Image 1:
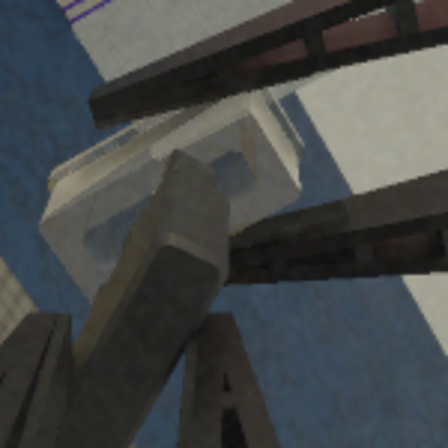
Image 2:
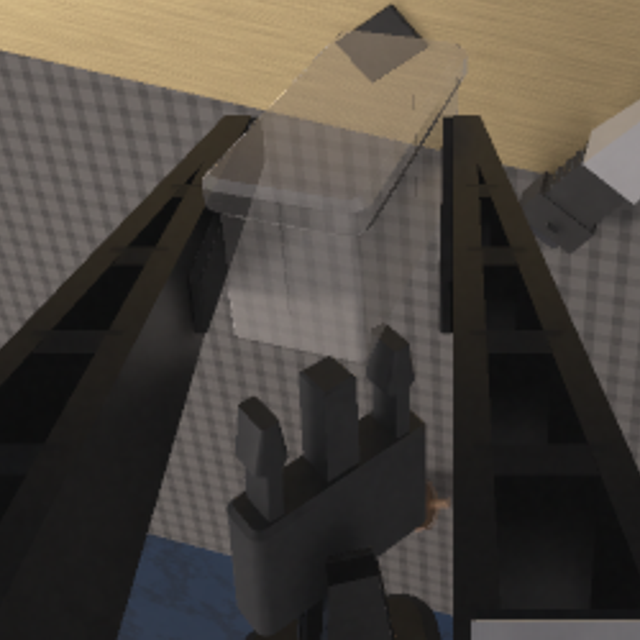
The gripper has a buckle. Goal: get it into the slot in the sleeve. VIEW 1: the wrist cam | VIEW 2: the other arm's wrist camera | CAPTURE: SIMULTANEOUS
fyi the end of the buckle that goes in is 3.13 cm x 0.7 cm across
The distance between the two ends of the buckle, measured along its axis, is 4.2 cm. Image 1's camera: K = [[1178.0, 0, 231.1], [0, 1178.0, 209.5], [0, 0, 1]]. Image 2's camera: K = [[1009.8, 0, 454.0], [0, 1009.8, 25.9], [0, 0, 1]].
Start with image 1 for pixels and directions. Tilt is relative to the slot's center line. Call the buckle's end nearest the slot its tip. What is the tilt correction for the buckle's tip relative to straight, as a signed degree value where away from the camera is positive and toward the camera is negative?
-1.6°

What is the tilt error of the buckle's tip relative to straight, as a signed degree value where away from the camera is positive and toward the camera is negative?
+1.6°

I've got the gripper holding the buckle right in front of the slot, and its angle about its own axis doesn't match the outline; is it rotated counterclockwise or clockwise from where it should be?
It's rotated 31.3° counterclockwise from where it should be.

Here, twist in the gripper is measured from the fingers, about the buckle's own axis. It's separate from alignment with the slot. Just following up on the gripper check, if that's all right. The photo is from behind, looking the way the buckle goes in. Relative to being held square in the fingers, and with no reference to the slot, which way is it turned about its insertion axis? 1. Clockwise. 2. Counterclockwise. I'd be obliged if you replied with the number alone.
1

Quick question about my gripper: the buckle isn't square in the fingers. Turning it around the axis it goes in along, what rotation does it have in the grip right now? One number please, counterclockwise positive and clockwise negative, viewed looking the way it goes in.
-28.5°

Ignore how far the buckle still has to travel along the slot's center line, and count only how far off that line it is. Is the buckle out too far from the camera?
No

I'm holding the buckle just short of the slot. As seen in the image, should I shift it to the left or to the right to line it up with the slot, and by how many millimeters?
To the right, 1.8 mm

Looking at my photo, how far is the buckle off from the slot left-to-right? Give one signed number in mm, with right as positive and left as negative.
-1.8 mm
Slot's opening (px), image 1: x=168, y=211
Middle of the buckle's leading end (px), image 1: x=153, y=234
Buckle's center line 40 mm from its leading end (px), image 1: x=132, y=359
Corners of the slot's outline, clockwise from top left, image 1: x=77, y=235, x=236, y=146, x=261, y=186, x=103, y=272
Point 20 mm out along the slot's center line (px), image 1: x=161, y=260
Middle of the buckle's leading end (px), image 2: x=327, y=373
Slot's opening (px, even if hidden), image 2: x=358, y=249
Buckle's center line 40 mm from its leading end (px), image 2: x=335, y=553
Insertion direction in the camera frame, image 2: [-0.01, -0.91, -0.42]
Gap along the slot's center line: 23.1 mm
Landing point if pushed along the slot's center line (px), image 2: x=317, y=252
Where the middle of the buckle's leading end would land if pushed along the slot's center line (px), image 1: x=163, y=179

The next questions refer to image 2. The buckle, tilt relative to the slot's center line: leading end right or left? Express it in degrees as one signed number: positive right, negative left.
1.5
